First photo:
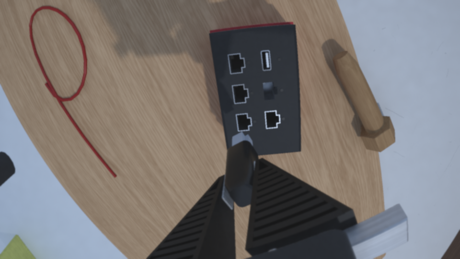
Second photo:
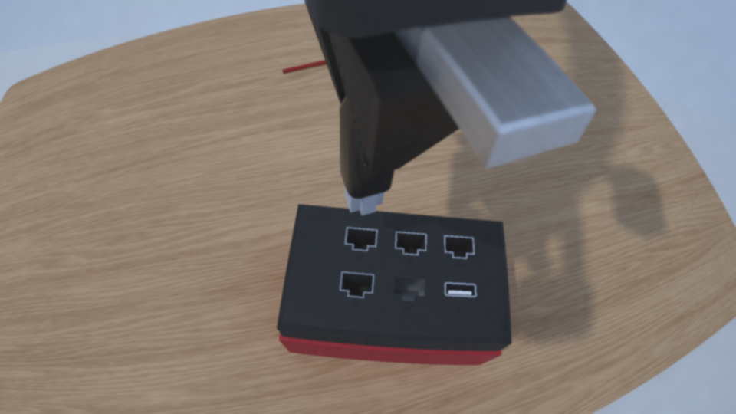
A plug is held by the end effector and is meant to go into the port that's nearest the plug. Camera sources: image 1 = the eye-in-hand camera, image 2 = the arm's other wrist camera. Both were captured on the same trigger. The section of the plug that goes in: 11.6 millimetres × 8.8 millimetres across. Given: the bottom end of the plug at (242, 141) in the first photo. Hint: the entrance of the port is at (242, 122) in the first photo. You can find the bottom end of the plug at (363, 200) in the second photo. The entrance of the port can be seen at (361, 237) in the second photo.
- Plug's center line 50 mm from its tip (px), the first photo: (244, 194)
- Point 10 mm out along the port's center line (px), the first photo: (242, 128)
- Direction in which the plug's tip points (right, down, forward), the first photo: [0.02, -0.40, 0.92]
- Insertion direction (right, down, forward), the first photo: [0.07, -0.42, 0.91]
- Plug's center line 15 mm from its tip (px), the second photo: (365, 177)
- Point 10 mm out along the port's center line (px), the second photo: (361, 225)
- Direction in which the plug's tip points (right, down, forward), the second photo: [-0.05, 0.47, 0.88]
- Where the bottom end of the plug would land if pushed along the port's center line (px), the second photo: (361, 237)
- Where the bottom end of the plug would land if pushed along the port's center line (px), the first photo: (243, 122)
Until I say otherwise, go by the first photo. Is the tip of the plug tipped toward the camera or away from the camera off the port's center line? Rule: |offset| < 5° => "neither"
neither
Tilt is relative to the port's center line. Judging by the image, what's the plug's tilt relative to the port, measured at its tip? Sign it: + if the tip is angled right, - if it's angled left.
-2°
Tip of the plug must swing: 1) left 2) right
2
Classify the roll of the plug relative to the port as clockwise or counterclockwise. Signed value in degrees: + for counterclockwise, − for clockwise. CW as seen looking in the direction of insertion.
23
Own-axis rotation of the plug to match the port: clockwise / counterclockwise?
Clockwise
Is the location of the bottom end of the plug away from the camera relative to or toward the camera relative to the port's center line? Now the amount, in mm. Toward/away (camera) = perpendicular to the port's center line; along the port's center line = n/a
0 mm
